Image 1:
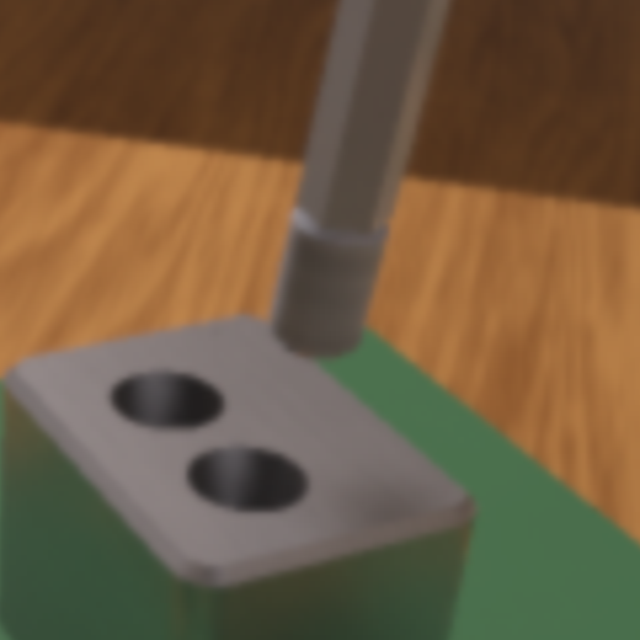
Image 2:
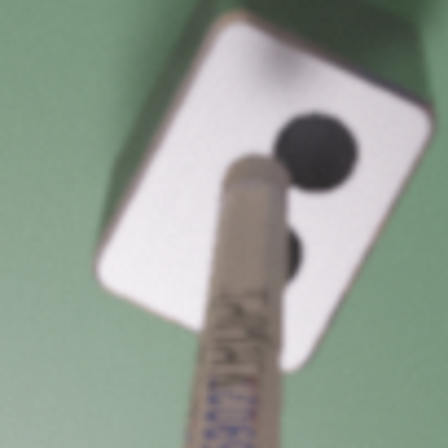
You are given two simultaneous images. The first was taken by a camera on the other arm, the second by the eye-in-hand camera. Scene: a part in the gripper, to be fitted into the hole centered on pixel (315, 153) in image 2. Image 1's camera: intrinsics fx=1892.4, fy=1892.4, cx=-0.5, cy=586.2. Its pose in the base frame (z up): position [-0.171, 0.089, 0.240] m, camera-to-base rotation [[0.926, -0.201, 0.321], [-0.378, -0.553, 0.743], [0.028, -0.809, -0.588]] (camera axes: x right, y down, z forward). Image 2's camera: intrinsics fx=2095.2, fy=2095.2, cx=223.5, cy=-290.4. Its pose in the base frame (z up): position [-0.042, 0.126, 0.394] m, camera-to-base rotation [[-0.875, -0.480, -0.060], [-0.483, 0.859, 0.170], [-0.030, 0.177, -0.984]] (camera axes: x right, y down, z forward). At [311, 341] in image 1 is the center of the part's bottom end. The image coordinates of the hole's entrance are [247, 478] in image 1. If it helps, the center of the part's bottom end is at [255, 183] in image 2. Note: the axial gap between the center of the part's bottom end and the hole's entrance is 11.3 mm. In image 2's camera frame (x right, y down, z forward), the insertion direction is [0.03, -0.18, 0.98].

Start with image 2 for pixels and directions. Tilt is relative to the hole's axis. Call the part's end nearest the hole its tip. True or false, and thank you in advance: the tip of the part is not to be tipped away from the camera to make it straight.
True
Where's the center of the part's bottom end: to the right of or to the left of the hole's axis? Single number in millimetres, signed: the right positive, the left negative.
-7.2
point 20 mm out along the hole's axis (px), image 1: [272, 277]
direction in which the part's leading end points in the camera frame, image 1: [-0.11, 0.78, 0.62]
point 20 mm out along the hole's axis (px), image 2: [317, 220]
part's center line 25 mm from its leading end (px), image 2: [248, 257]
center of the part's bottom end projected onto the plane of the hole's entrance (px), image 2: [256, 147]
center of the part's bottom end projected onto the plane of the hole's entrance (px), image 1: [296, 449]
